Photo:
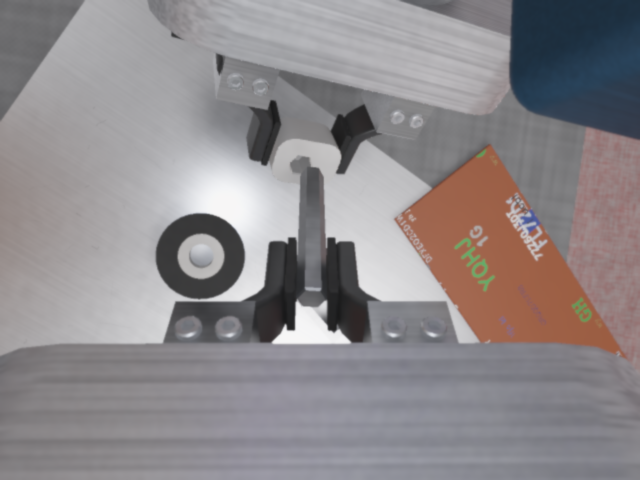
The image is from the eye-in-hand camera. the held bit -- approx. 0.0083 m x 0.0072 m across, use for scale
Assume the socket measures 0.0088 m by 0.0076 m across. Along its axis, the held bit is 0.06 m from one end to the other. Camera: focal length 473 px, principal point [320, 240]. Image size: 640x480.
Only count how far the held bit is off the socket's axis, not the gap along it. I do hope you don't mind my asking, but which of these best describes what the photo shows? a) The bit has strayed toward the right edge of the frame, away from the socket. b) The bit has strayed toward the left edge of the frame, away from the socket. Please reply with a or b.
a
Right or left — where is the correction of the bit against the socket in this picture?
Left
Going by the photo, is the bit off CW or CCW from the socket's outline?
It's off 13° CCW.
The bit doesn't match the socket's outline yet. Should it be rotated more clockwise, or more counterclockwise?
It should be rotated more clockwise.
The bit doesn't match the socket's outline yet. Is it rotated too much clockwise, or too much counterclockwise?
It's rotated too much counterclockwise.
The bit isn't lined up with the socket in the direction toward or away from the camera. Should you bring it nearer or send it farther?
Farther
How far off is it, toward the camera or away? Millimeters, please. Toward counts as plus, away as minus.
+3.3 mm
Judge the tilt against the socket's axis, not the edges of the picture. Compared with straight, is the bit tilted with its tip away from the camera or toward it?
It's tilted with its tip away from the camera.
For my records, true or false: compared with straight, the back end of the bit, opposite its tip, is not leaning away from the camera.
True
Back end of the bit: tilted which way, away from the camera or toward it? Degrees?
Toward the camera, 7°
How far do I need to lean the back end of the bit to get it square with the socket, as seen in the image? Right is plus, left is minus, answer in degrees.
11°
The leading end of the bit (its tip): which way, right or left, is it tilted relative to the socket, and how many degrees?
Right, 11°
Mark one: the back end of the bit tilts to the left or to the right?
left
